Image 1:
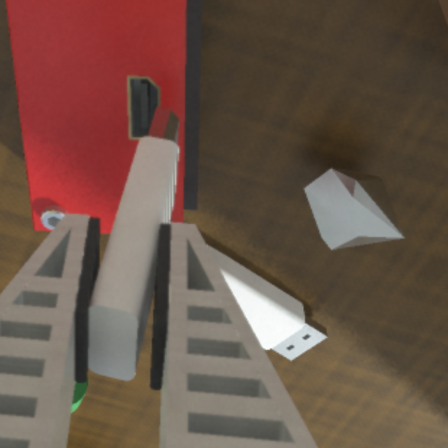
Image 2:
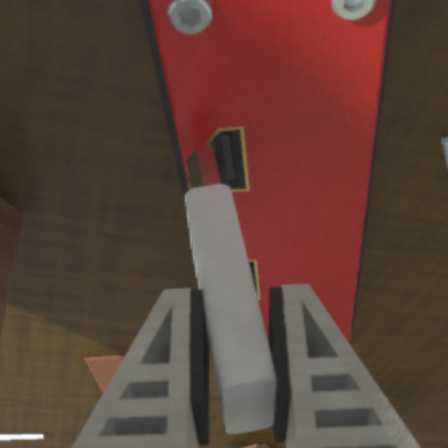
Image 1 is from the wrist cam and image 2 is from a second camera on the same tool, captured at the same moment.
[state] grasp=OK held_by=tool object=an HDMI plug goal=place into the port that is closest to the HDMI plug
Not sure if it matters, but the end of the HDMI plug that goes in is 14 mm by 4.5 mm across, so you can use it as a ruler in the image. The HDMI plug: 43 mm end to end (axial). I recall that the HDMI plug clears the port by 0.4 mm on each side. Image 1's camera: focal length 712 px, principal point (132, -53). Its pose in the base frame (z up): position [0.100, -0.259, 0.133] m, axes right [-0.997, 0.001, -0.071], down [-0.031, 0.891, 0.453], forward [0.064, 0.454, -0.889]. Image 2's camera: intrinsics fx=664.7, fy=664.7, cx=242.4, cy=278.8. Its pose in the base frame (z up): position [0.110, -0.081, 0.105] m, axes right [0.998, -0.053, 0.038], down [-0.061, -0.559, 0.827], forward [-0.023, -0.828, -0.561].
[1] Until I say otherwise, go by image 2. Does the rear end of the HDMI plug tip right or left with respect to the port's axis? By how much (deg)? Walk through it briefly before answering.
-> Tip at (201, 178)
30 mm back along its center line: (232, 326)
If it were straight, that would be at (201, 332)
The difference has a component of 30.9 px right
At about 6.93 px/mm, that's 30.9 / 6.93 = 4.5 mm
Its rear end leans asin(4.5 / 30) = 9° that way, so its tip points left
=> right, 9 deg
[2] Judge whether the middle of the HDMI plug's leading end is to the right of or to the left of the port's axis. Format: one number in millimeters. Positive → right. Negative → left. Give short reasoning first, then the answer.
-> Tip at (201, 178), port at (228, 161)
Gap along the axis ≈ 5.3 mm
Pushed straight in, it lands at (201, 155)
Its miss has a component of 27.0 px left
Scale that way ≈ 5.7 px/mm
Offset = 27.0 / 5.7 = 4.7 mm
=> -4.7
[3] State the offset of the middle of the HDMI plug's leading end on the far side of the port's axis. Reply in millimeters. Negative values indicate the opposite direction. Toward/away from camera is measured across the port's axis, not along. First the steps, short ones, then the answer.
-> Image 2: tip at (201, 178), port at (228, 161)
Image 1: tip at (166, 135), port at (144, 108)
Let g be the gap along the axis, d the offset away from image 2's camera, and s the offset to the right in image 2
s ≈ -4.7 mm
In image 2 it looks 2.6 mm out along the axis: 0.72 g + 0.7 d + 0.02 s = 2.6
In image 1 it looks 4.7 mm out along the axis: 0.64 g - 0.77 d - 0.01 s = 4.7
Solving: g = 5.3 mm, d = -1.6 mm
=> -1.6
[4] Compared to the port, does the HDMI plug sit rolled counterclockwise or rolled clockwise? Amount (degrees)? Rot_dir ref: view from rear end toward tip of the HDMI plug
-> clockwise, 4 deg
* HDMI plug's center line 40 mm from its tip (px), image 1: (116, 325)
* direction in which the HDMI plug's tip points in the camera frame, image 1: [0.22, -0.45, 0.86]
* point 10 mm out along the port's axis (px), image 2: (229, 204)
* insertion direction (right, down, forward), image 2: [-0.04, -0.83, 0.56]
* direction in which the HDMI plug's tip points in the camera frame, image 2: [-0.19, -0.80, 0.57]
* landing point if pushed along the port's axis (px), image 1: (167, 117)
